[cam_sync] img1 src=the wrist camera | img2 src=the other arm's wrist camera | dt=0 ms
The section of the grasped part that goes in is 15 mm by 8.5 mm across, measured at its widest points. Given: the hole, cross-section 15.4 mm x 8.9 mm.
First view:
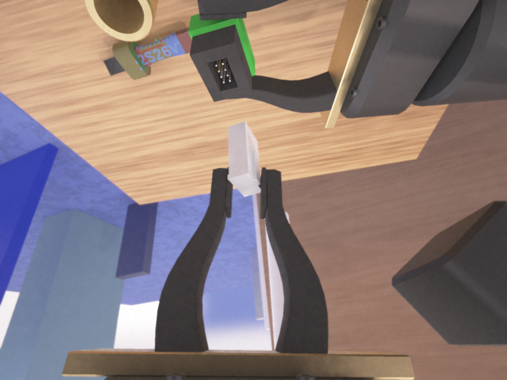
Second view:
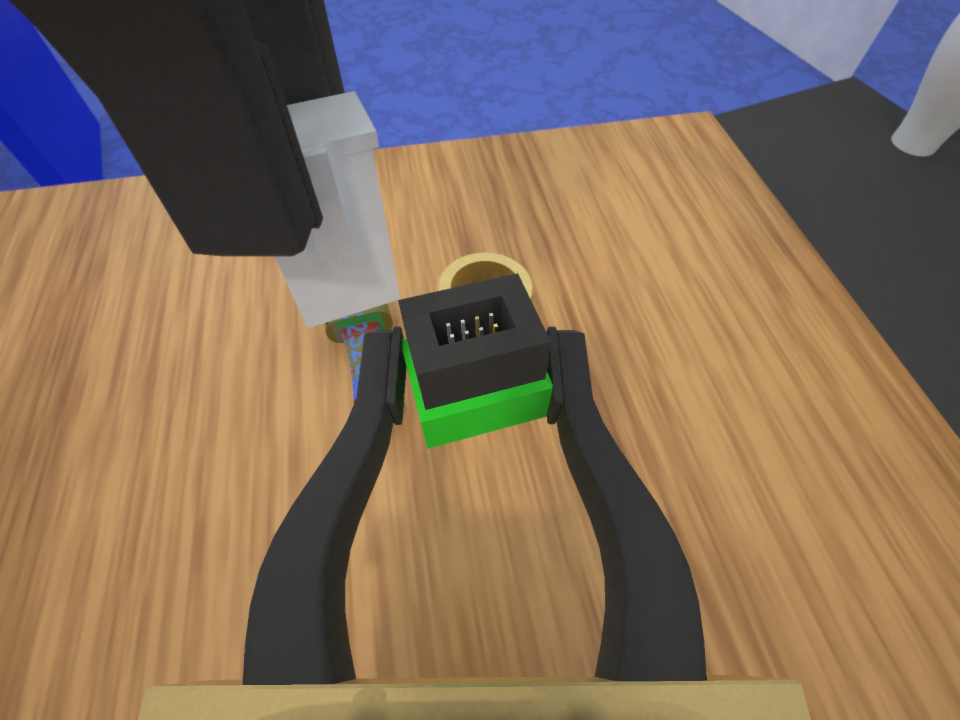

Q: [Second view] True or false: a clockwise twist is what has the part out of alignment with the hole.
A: False
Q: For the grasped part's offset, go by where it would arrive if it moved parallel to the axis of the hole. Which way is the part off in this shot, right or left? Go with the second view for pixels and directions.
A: It's off to the left.
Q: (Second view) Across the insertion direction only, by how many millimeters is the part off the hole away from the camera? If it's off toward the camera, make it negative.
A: -4.4 mm
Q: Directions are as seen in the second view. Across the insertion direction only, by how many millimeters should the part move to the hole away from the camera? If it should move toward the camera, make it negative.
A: +4.4 mm
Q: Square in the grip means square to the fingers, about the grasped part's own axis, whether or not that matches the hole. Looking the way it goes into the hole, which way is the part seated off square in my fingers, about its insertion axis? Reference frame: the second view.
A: Counterclockwise
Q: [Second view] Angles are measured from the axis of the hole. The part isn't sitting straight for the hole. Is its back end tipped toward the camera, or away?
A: Toward
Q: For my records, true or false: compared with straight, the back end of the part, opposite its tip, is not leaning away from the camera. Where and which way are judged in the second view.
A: True
